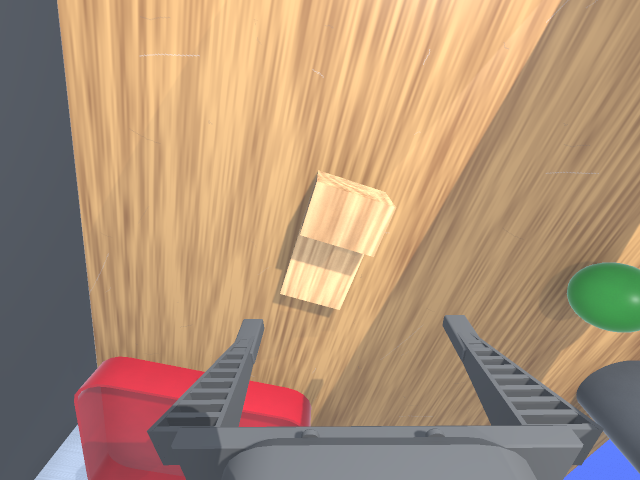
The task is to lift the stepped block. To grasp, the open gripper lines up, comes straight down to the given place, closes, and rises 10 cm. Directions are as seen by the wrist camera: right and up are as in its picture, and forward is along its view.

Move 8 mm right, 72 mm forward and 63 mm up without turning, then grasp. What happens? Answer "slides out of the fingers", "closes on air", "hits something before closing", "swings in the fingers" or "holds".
holds

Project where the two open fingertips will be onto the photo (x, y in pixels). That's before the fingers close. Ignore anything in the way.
(293, 213) and (412, 209)

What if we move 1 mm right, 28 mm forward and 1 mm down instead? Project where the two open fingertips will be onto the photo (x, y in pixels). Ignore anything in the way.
(275, 311) and (424, 308)

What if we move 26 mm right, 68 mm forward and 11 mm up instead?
(316, 282) and (437, 279)

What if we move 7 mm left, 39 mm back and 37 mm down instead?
(223, 457) and (469, 456)

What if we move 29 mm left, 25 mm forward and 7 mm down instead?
(224, 322) and (374, 319)

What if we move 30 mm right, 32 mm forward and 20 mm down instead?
(322, 340) and (469, 337)

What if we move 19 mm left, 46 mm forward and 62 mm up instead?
(248, 210) and (382, 206)

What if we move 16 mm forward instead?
(269, 315) and (430, 312)

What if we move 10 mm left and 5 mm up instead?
(244, 313) and (423, 310)
